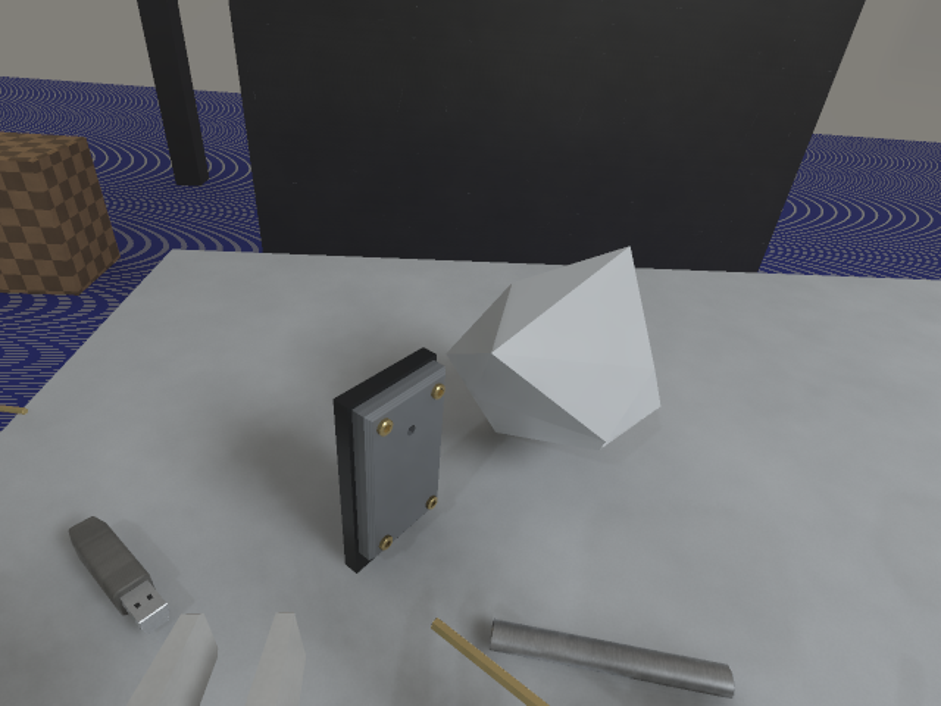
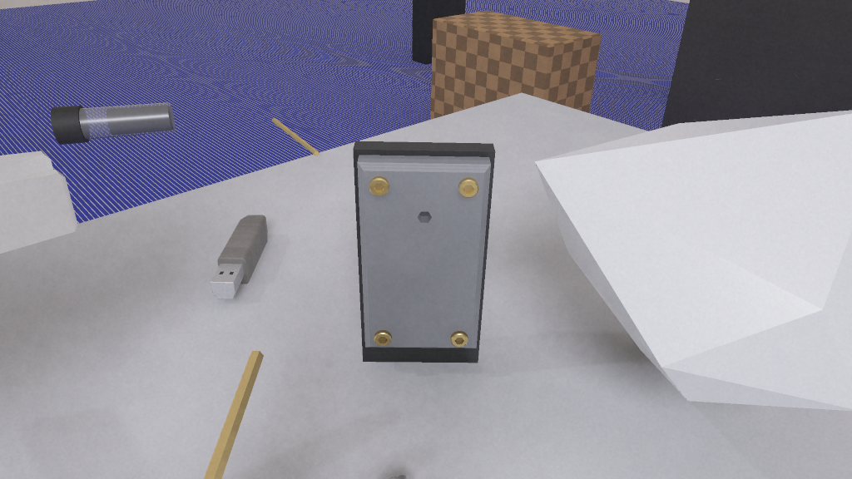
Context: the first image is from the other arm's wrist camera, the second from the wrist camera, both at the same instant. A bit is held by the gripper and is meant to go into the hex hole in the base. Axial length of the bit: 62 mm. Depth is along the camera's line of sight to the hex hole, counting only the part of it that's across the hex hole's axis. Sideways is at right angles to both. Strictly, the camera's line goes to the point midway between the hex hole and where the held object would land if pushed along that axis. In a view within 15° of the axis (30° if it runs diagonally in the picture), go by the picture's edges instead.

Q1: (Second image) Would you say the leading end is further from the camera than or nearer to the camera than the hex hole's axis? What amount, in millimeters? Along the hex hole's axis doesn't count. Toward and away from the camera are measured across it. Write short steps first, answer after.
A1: The second image: leading end at (257, 355), hex hole at (424, 217)
The first image: leading end at (434, 622), hex hole at (411, 430)
Let g be the gap along the axis, d the offset away from the second image's camera, and s the offset to the right in the second image
s ≈ -32.3 mm
In the second image it looks 28.9 mm out along the axis: 0.48 g + 0.86 d + 0.19 s = 28.9
In the first image it looks 28.0 mm out along the axis: 0.87 g + 0.31 d + 0.39 s = 28.0
Solving: g = 40.1 mm, d = 18.3 mm
Answer: further, 18.3 mm
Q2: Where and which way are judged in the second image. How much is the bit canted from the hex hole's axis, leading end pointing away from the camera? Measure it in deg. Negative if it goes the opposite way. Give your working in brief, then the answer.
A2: If it were straight, the bit would be seen about 44° from end-on
It's seen about 42° from end-on
Its tail end leans 44 - 42 = 2° nearer to the camera, so its leading end points further from the camera
Answer: 2
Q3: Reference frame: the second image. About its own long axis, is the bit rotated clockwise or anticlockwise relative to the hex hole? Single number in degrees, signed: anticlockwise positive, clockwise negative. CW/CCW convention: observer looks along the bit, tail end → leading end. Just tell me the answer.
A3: 2
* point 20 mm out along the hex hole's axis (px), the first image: (463, 462)
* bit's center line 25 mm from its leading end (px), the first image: (525, 695)
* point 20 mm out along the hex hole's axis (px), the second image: (424, 258)
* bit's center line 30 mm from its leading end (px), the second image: (215, 471)
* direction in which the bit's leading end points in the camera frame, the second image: [-0.02, -0.49, 0.87]
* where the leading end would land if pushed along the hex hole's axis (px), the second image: (292, 253)
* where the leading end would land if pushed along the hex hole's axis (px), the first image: (319, 528)
